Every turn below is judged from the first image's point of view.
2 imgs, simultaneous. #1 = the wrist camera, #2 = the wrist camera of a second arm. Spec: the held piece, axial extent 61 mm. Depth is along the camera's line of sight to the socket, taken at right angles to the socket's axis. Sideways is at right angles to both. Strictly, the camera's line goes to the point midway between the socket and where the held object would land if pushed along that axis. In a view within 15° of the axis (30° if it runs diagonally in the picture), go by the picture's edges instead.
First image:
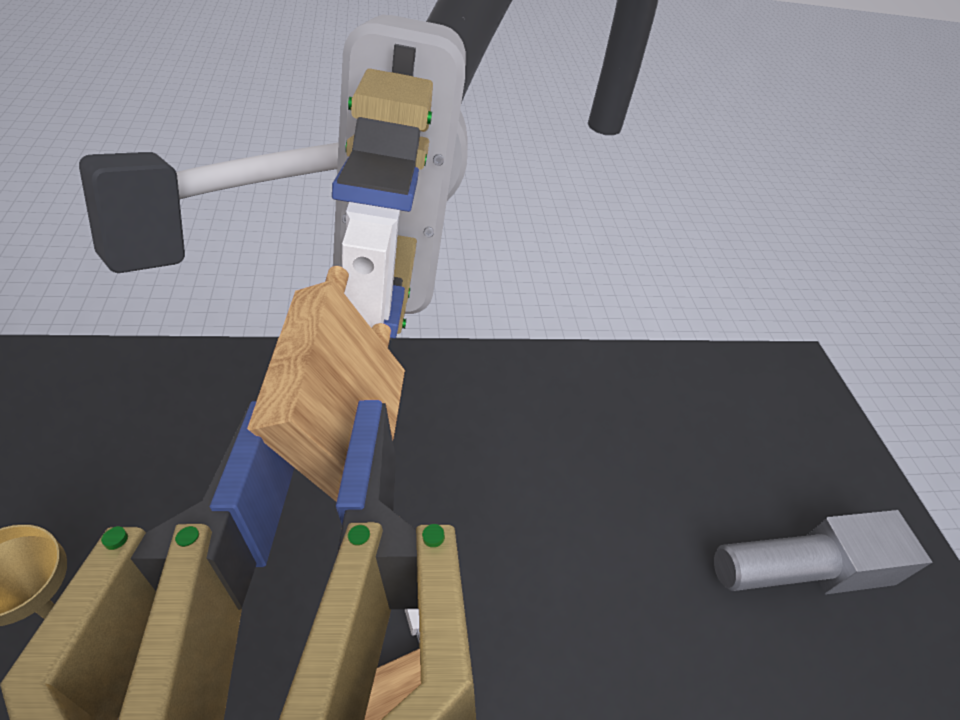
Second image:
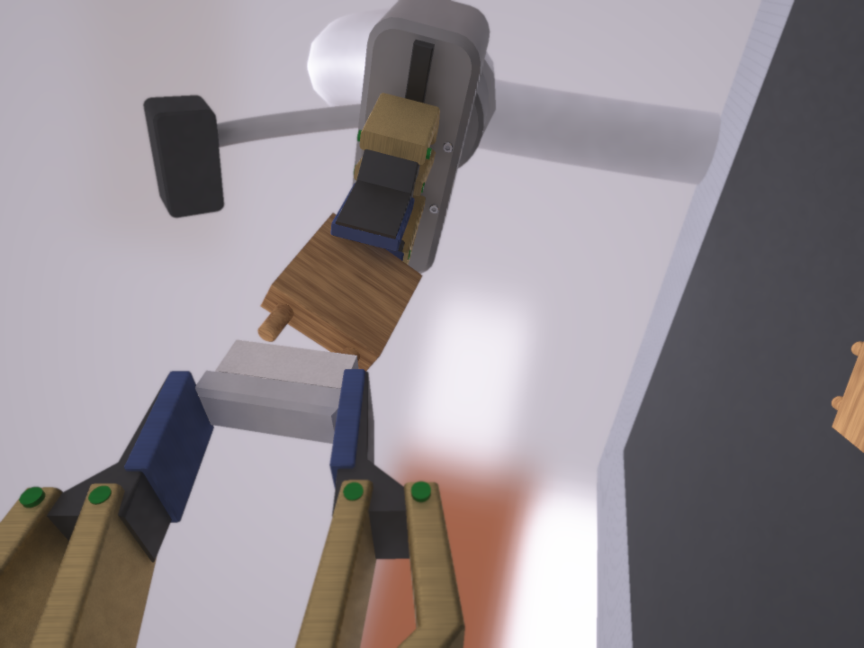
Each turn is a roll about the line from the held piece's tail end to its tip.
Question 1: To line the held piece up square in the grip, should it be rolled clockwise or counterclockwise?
Clockwise
